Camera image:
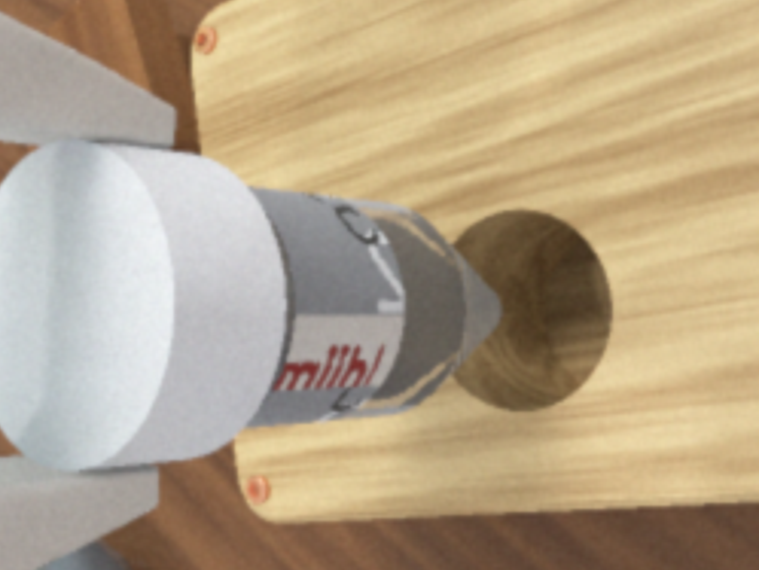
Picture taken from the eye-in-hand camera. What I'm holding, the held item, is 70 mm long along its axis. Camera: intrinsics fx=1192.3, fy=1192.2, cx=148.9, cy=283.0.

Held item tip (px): (479, 310)
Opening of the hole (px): (515, 310)
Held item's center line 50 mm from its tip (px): (212, 306)
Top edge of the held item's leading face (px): (480, 286)
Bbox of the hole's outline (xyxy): [430, 209, 612, 411]
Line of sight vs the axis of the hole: 30.7 deg
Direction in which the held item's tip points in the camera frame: [0.74, 0.02, 0.67]
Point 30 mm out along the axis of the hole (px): (375, 307)
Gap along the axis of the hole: 2.8 mm
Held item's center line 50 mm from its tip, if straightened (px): (212, 306)
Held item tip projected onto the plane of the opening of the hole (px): (491, 310)

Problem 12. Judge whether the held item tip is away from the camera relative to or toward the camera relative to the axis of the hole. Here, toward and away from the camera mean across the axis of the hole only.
Away

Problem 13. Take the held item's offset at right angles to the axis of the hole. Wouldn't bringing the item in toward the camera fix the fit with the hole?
Yes

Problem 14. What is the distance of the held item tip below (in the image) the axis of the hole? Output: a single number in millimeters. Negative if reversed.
0.1

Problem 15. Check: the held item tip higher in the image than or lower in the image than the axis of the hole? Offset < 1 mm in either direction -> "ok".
ok
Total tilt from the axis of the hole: 0.0 deg
